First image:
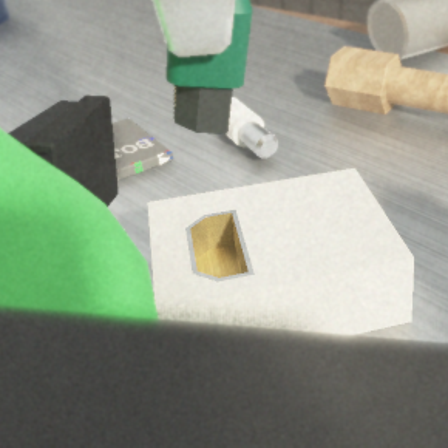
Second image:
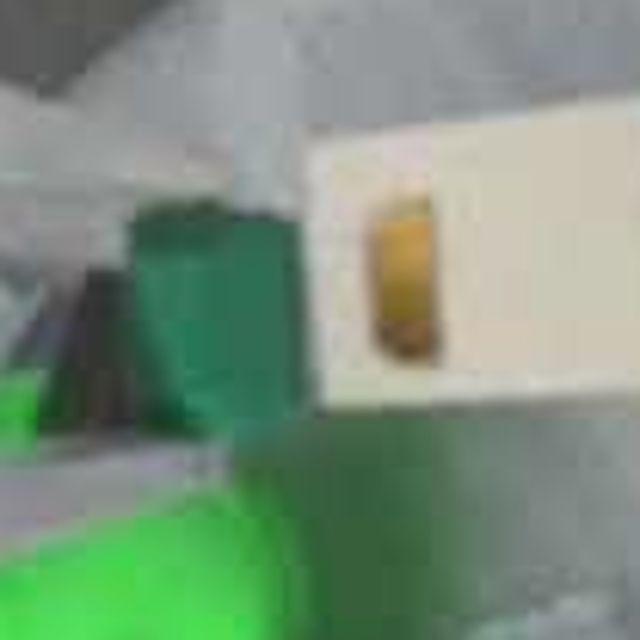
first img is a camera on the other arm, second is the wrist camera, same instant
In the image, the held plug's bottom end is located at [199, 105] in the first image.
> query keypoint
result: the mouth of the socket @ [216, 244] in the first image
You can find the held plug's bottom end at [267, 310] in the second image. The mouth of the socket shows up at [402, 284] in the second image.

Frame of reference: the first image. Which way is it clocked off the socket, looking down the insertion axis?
Clockwise
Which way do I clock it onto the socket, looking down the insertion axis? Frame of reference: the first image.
Counterclockwise
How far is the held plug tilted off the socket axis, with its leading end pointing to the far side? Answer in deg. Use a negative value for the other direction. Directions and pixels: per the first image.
3
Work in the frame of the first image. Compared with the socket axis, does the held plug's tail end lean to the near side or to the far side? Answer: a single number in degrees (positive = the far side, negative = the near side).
-3
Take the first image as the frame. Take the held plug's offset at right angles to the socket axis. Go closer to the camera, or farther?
Farther.
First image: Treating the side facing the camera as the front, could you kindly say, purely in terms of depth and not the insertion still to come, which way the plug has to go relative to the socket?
Toward the back
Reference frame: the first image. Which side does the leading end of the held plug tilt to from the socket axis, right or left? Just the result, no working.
left
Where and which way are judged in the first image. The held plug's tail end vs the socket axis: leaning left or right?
right
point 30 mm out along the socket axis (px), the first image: [204, 120]
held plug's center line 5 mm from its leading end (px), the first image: [201, 81]
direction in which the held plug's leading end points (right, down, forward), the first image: [-0.15, 0.90, 0.40]
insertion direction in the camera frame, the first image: [0.03, 0.92, 0.38]
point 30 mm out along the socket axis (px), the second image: [294, 278]
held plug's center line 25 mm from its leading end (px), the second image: [177, 323]
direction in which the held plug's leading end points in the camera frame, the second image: [0.39, -0.06, 0.92]
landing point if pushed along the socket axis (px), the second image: [398, 312]
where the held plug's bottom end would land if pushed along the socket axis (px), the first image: [214, 256]
